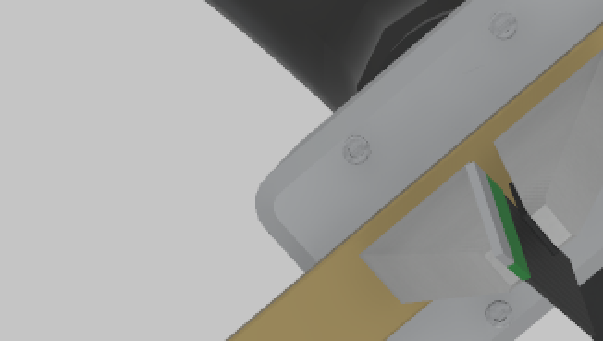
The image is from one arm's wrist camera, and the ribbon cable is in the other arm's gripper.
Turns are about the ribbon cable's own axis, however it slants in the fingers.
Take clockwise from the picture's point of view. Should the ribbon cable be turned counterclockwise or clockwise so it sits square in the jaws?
counterclockwise
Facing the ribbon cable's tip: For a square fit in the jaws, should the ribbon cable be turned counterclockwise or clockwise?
counterclockwise
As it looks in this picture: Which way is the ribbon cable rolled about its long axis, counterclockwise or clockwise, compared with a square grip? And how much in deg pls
clockwise, 18 degrees
